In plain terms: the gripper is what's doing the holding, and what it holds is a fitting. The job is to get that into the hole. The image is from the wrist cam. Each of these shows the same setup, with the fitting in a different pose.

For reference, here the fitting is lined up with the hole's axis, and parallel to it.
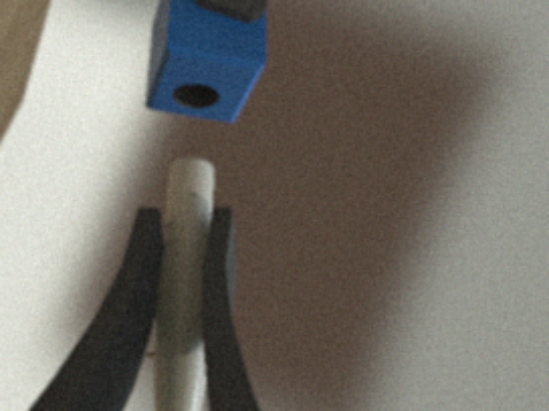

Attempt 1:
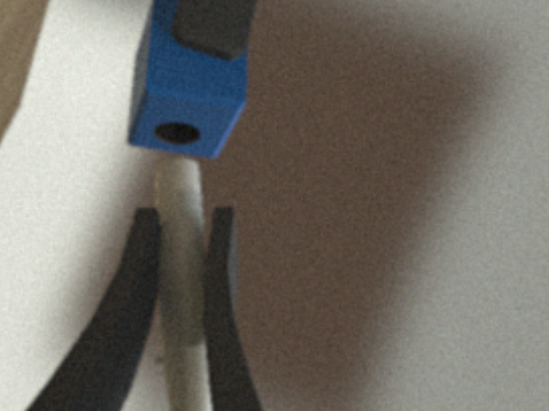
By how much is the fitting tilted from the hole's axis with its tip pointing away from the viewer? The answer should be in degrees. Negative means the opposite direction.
-2

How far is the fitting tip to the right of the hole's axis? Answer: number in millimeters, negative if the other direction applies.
0

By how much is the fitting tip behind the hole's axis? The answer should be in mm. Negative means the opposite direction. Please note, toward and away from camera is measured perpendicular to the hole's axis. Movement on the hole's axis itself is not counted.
-3
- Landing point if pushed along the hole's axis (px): (179, 125)
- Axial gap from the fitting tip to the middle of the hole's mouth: 9 mm

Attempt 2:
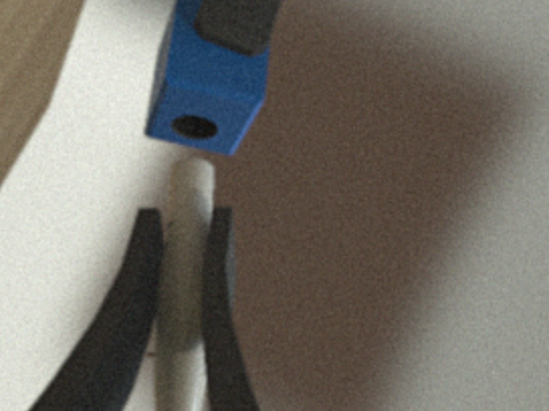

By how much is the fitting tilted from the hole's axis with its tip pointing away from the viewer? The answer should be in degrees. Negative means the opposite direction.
-1

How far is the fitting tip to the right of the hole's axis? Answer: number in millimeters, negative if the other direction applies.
1

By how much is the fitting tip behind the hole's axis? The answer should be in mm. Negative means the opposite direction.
-2
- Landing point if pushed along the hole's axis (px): (197, 123)
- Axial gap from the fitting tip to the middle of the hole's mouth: 9 mm

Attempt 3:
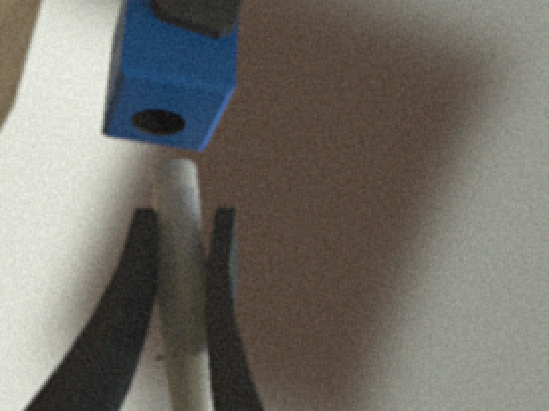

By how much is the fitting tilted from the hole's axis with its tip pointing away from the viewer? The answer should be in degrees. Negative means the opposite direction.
1

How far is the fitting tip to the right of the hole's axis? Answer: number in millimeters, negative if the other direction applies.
3

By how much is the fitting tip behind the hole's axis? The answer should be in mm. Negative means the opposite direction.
15
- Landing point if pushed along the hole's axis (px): (173, 165)
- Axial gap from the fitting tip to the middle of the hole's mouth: 1 mm

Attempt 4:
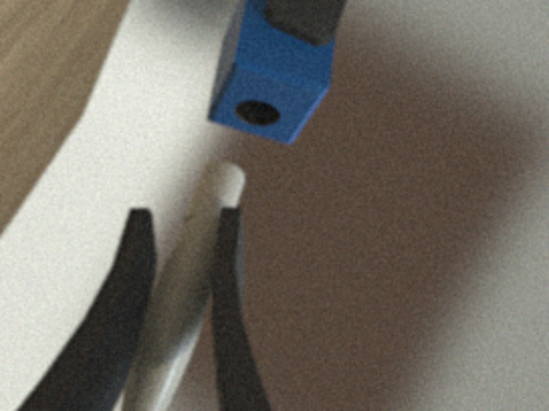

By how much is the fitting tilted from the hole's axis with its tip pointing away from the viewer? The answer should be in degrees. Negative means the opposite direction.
2

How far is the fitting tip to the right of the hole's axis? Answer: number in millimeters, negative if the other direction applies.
-4

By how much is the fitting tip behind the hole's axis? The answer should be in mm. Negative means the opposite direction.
-1
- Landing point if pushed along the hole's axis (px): (236, 106)
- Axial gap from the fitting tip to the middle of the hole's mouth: 15 mm

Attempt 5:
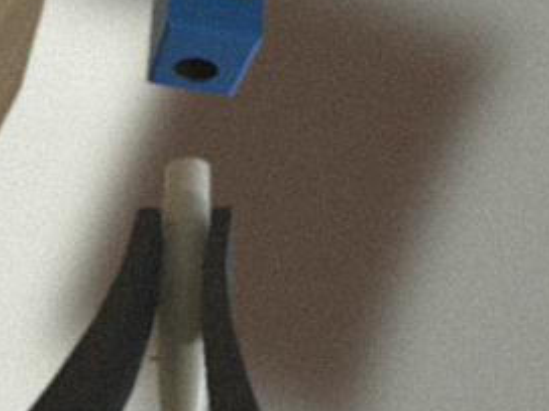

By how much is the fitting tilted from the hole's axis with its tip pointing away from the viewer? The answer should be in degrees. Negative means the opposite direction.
-3

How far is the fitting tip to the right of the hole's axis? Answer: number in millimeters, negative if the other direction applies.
-1

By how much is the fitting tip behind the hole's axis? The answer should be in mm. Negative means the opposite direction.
-4
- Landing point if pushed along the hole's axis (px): (193, 60)
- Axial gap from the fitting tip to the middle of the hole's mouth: 23 mm

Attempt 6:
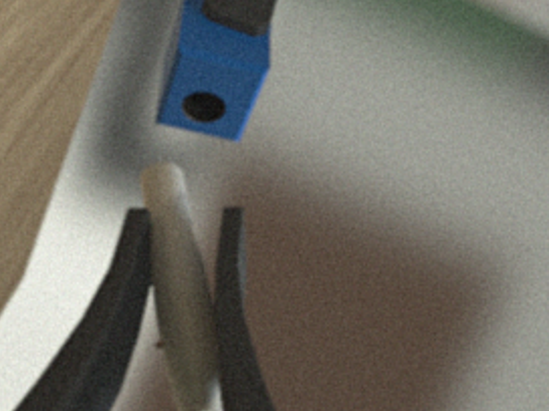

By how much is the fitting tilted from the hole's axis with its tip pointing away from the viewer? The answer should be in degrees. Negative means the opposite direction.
-1

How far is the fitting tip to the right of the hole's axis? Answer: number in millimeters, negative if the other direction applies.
-7

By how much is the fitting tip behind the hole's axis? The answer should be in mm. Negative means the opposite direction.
-1
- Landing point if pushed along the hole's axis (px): (171, 101)
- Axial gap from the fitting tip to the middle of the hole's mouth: 19 mm

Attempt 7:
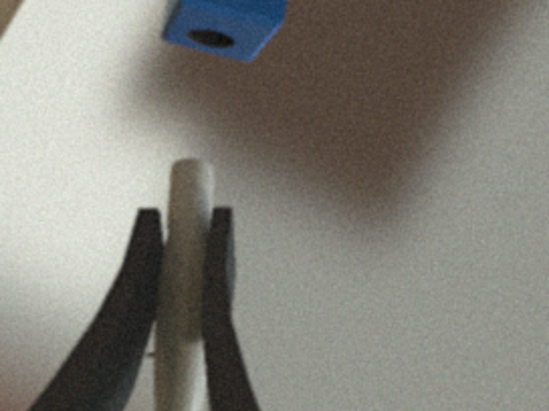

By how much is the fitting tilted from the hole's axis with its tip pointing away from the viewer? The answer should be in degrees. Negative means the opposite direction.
16

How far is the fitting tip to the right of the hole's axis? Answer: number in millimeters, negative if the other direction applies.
1

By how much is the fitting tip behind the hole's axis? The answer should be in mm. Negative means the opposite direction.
5
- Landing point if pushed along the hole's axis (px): (214, 48)
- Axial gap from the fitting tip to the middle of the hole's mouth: 23 mm
